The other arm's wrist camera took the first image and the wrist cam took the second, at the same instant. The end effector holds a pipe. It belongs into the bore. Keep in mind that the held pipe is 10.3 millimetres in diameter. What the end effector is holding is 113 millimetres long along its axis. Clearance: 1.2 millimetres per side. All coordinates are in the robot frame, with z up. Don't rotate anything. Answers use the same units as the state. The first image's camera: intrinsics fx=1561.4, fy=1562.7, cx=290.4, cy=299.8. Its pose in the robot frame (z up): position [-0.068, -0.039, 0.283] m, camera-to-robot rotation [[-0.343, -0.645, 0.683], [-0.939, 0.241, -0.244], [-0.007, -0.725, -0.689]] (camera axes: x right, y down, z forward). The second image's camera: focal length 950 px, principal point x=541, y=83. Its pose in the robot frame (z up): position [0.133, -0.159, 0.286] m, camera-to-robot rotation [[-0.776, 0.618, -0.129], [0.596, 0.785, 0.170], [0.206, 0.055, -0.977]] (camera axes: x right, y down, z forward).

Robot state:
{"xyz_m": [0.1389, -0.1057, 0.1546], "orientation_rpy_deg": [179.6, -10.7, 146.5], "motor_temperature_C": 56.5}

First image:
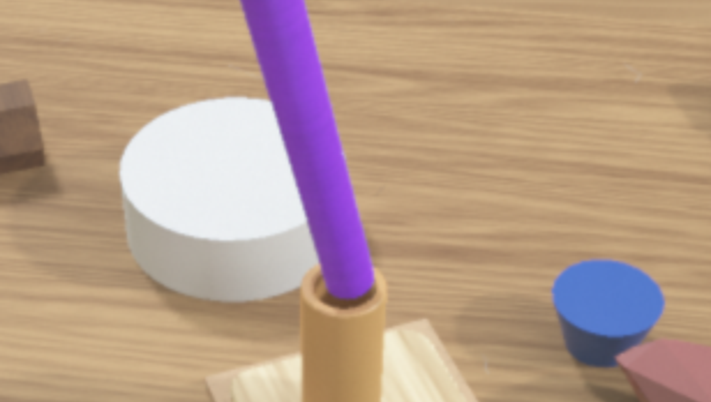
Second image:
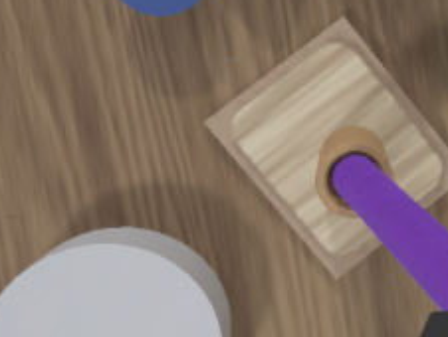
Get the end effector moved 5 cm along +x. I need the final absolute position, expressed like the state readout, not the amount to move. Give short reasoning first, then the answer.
Now at [0.1389, -0.1057, 0.1546]
Move by [0.0500, 0.0000, 0.0000]
x: 0.1389 + 0.0500 = 0.1889
y: -0.1057 + 0.0000 = -0.1057
z: 0.1546 + 0.0000 = 0.1546
So: [0.1889, -0.1057, 0.1546]
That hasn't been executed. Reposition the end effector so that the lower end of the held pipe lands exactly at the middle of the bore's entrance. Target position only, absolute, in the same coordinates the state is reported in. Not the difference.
[0.1396, -0.1047, 0.1521]
